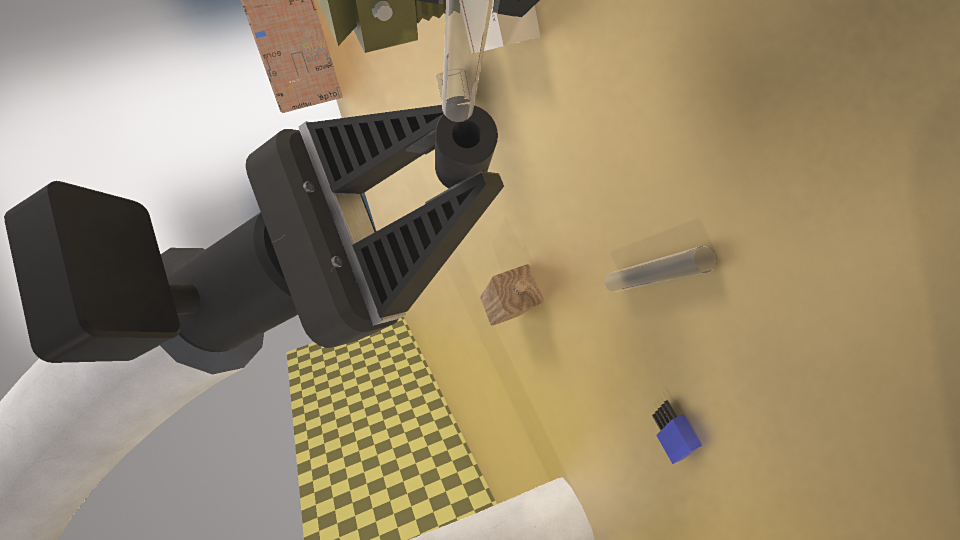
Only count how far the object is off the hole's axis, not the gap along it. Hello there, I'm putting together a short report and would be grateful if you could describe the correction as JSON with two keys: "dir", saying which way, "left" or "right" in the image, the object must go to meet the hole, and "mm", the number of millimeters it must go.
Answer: {"dir": "right", "mm": 4}
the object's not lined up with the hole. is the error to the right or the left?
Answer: to the left
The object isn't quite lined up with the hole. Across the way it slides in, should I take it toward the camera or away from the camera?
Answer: away
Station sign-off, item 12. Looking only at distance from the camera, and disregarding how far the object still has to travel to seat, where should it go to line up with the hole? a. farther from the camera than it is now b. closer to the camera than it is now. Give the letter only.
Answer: a
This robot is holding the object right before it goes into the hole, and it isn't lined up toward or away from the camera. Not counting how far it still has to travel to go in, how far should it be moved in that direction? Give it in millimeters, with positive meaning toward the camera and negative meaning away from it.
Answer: -1 mm
